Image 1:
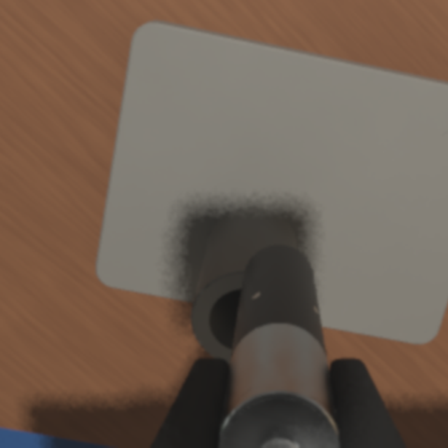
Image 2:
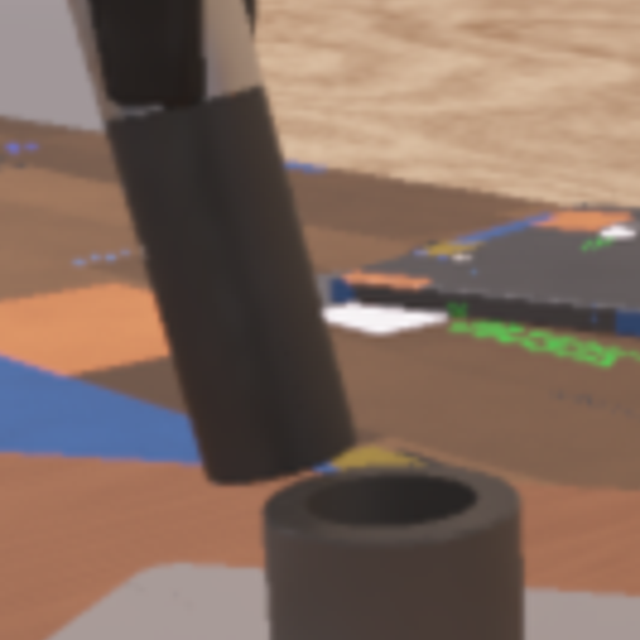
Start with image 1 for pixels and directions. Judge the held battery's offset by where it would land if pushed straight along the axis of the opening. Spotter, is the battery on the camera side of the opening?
Yes
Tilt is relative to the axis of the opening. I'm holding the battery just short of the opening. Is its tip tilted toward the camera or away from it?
Away from the camera.
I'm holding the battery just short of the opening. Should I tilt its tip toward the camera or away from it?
Toward the camera.
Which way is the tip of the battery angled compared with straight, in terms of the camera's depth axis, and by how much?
Away from the camera, 11.7°
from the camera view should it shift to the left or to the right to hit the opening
to the left
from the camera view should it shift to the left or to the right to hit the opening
to the left
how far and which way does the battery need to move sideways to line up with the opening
6.3 mm left
